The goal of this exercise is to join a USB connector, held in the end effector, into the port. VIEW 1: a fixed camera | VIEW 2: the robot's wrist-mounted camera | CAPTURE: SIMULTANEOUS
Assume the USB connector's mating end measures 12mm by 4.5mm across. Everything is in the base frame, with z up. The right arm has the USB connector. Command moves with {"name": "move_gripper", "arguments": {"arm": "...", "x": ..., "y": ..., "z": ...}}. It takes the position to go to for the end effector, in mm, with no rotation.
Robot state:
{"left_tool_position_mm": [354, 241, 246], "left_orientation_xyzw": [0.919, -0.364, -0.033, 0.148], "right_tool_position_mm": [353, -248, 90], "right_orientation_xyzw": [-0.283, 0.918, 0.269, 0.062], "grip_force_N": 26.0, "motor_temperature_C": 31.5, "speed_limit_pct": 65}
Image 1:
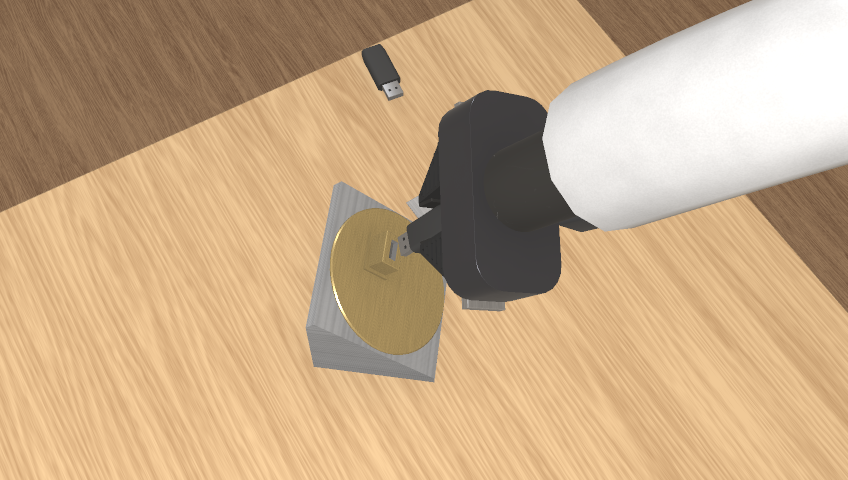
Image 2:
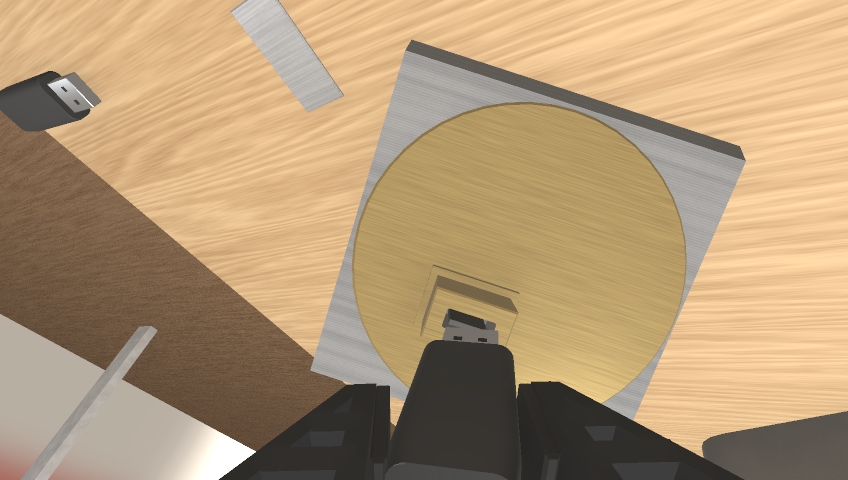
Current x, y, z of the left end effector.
[354, 241, 246]
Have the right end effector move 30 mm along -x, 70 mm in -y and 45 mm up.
{"name": "move_gripper", "arguments": {"arm": "right", "x": 323, "y": -318, "z": 135}}
